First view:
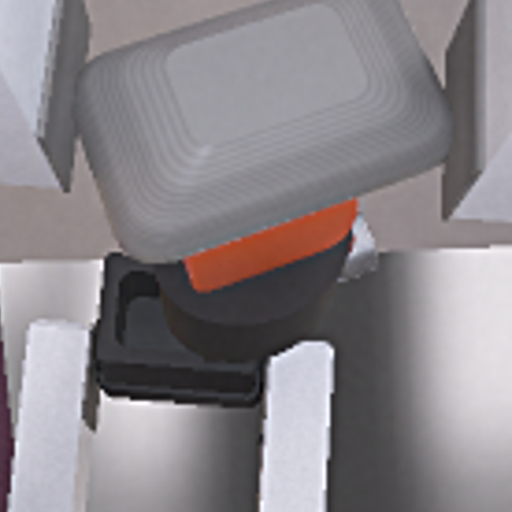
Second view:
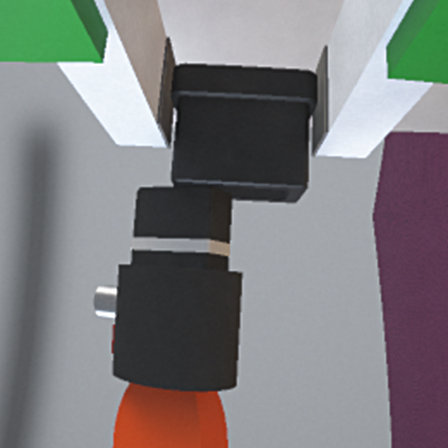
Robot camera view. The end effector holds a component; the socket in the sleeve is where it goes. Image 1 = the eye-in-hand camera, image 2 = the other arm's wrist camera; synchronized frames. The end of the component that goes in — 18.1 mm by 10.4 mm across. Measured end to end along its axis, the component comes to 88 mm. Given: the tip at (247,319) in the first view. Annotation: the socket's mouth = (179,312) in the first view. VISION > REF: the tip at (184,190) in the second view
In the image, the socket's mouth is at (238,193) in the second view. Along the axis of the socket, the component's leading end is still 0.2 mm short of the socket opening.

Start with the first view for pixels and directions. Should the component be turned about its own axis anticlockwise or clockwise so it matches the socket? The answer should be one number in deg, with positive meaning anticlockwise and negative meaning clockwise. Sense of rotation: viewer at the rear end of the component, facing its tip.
-25
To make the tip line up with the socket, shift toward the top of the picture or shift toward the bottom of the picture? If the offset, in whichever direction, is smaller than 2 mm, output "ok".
ok
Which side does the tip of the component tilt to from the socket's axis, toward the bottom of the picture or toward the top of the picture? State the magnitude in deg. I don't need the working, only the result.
0°
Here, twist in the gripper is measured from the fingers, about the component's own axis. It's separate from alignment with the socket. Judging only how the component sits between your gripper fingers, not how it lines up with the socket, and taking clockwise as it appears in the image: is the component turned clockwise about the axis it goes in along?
No
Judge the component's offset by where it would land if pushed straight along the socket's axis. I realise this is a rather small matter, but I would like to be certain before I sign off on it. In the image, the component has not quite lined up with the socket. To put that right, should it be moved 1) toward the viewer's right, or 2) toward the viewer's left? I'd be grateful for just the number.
2
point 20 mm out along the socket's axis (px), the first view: (174,277)
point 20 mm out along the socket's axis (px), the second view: (233,290)
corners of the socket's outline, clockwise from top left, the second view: (186,184), (292,190), (285,201), (191,195)
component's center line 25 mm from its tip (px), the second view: (176,312)
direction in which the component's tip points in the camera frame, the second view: [0.05, -0.97, 0.24]
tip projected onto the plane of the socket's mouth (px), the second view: (184,190)
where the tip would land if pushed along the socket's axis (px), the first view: (247,319)
